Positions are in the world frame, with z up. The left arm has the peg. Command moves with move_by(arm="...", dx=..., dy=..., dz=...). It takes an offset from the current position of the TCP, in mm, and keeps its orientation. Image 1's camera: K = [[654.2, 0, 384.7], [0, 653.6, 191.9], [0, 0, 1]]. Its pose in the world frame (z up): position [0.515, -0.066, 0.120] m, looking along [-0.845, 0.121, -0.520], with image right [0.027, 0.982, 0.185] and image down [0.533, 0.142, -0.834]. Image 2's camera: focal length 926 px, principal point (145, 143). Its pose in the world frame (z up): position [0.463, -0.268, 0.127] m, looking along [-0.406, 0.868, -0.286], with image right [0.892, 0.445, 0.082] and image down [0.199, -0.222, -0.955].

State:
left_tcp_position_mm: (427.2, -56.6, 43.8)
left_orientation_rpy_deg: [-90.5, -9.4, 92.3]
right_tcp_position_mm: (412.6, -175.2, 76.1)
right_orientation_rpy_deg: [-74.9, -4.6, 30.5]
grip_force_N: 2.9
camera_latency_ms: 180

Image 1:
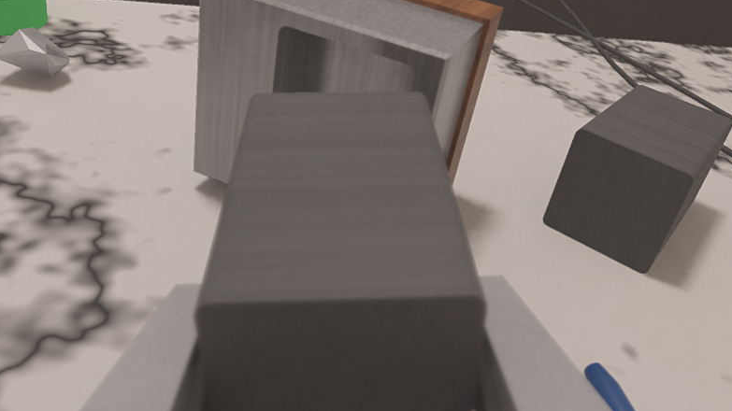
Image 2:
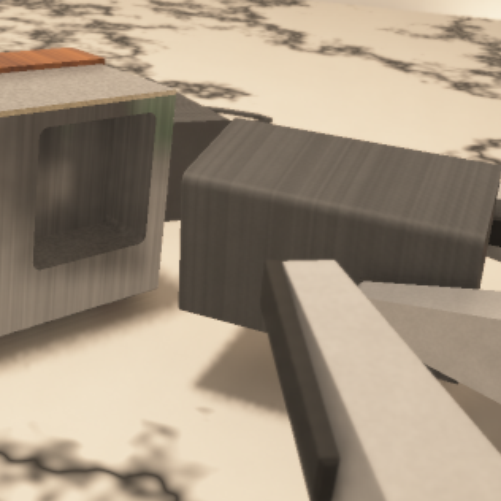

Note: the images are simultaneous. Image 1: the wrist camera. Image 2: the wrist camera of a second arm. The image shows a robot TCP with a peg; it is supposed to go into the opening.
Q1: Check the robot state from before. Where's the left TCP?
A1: (427.2, -56.6, 43.8)

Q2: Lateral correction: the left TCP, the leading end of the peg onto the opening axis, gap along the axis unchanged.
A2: move_by(arm="left", dx=-5.5, dy=-13.2, dz=-1.0)

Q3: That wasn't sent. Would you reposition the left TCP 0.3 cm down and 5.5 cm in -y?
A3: move_by(arm="left", dx=0.0, dy=-55.0, dz=-3.0)

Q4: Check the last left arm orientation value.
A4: [-90.5, -9.4, 92.3]
